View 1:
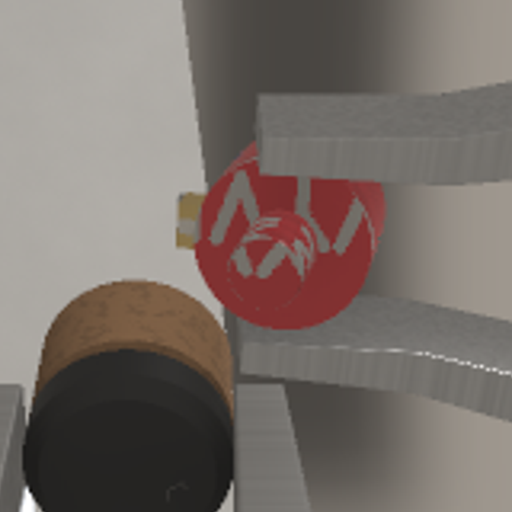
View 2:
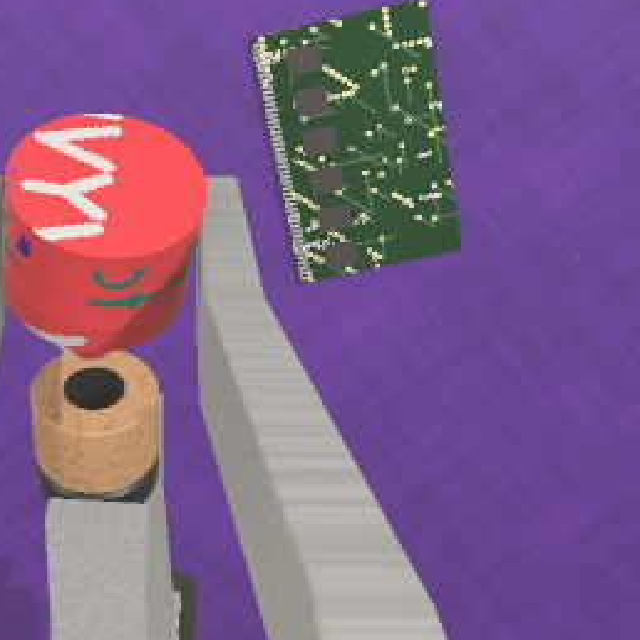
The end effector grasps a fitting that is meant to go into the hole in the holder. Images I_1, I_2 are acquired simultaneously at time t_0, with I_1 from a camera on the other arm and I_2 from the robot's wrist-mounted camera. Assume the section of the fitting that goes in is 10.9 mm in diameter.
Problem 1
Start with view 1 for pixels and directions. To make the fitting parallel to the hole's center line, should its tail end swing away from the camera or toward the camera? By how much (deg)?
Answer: Toward, 8 degrees

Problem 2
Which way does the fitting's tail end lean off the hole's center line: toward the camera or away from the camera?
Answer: Away

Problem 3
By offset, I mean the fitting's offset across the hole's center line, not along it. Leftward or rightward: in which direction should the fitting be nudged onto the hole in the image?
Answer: Leftward

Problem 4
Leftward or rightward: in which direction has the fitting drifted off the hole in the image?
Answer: Rightward

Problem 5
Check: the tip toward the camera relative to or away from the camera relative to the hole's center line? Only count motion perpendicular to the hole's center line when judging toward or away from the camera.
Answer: Away

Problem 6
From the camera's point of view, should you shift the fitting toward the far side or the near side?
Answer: The near side

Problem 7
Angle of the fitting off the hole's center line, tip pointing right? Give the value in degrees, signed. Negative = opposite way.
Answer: -12

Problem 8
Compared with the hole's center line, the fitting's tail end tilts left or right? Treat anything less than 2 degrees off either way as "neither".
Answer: Right

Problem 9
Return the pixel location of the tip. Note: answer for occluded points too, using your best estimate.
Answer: [265, 274]

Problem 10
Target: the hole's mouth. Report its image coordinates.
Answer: [137, 362]

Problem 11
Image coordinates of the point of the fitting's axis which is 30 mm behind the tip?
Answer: [298, 215]

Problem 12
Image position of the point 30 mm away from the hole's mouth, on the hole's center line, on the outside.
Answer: [146, 254]

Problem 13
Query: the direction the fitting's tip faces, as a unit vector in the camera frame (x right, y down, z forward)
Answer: [-0.21, 0.38, -0.90]

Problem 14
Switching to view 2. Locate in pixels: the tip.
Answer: [86, 332]

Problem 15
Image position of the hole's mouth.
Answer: [94, 388]

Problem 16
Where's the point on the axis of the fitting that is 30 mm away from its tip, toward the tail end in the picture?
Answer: [104, 201]

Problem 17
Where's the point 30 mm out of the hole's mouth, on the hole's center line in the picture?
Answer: [89, 255]

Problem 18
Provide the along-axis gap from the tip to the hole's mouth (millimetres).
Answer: 27.5 mm

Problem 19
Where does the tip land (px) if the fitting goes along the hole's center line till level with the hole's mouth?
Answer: [92, 456]

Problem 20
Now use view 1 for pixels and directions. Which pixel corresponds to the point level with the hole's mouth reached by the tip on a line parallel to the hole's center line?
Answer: [272, 375]
